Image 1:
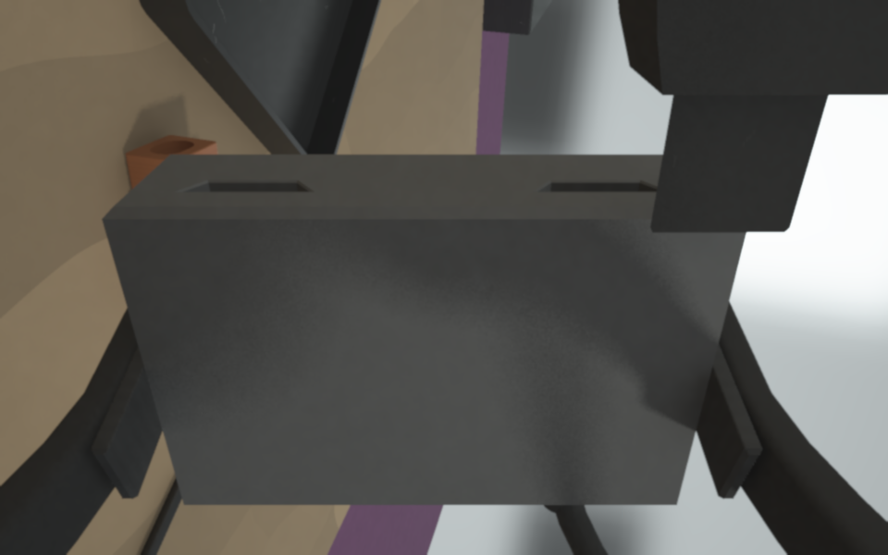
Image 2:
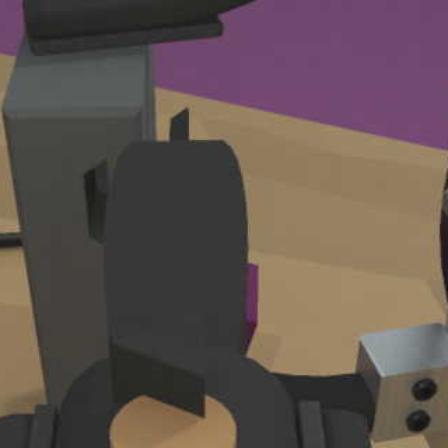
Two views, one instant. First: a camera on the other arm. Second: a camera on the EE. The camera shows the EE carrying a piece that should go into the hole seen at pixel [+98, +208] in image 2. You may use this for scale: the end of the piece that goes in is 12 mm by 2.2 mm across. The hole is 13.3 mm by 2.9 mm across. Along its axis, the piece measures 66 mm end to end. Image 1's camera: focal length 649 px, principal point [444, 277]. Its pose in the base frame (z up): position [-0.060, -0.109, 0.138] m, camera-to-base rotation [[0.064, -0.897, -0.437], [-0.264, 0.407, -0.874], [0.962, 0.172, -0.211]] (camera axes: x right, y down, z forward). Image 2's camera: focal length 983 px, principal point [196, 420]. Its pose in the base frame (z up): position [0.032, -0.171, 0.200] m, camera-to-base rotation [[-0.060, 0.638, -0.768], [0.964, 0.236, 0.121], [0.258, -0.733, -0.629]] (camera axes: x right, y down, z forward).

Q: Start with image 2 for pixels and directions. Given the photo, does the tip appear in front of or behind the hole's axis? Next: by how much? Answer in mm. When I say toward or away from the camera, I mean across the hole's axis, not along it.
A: in front, 9.0 mm
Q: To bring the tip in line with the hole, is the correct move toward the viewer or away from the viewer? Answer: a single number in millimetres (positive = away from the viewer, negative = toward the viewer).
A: 9.0
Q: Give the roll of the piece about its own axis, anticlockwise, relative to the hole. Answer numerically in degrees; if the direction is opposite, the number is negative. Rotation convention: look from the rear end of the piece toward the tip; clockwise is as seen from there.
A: 0
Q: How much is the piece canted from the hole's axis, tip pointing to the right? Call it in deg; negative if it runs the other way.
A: 0
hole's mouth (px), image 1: [598, 185]
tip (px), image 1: [714, 227]
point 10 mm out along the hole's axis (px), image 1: [611, 86]
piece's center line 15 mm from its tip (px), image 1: [755, 48]
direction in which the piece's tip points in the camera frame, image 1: [0.00, 0.87, 0.50]
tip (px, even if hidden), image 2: [180, 151]
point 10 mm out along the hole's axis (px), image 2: [92, 252]
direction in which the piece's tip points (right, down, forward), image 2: [-0.01, -0.69, 0.73]
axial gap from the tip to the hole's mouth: 0.3 mm
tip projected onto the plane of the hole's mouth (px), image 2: [180, 149]
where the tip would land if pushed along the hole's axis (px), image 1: [713, 230]
